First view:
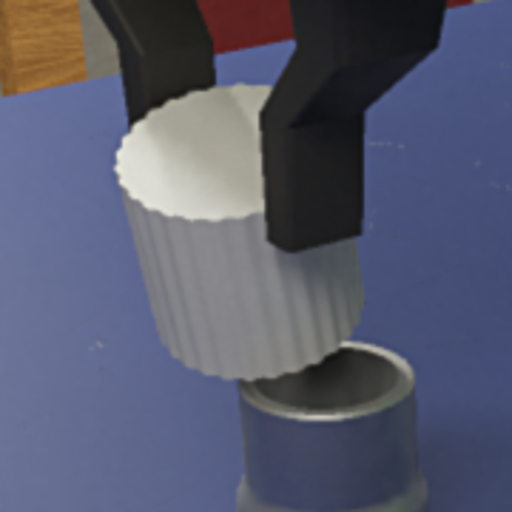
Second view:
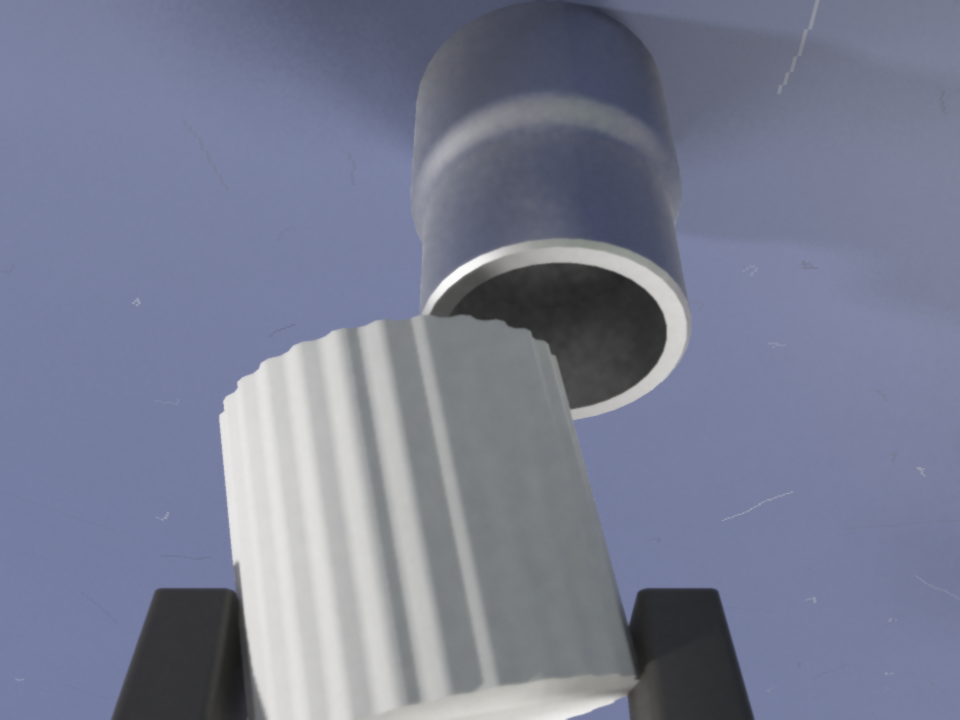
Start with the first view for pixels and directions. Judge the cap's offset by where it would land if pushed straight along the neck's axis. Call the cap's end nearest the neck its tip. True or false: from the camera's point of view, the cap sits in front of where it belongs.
False

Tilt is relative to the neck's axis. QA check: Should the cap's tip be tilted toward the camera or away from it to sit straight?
The tip should be tilted 17° toward the camera.

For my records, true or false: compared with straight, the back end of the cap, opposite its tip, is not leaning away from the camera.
True

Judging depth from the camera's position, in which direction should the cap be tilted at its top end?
Away from the camera's position

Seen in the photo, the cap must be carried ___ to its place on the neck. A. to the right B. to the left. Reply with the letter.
A

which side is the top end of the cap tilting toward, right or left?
left
